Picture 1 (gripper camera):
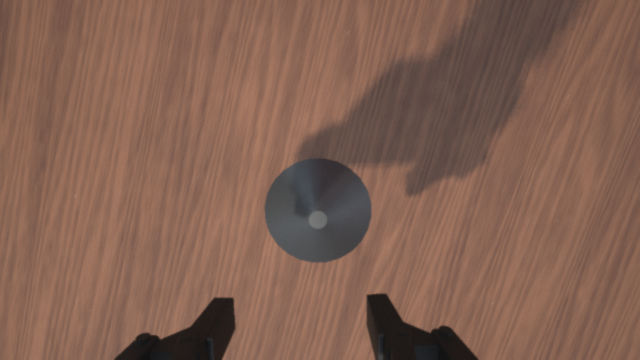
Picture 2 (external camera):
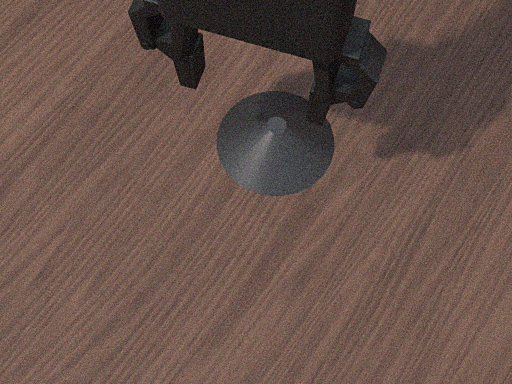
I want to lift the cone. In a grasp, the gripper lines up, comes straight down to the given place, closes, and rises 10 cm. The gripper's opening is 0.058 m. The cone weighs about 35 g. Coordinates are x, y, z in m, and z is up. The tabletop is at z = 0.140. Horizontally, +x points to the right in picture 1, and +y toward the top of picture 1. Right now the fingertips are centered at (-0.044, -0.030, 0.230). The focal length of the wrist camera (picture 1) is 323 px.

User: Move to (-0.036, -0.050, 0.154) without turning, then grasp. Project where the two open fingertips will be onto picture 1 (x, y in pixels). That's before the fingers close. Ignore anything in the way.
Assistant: (275, 278) and (360, 276)

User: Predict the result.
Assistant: The fingers miss it, and close on air.

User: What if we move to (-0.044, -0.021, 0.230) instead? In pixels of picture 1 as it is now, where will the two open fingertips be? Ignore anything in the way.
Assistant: (234, 291) and (366, 288)

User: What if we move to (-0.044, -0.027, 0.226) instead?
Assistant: (237, 299) and (365, 296)

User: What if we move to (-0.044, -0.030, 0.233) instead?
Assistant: (233, 316) and (367, 313)

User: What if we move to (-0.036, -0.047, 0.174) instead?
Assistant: (272, 288) and (365, 286)
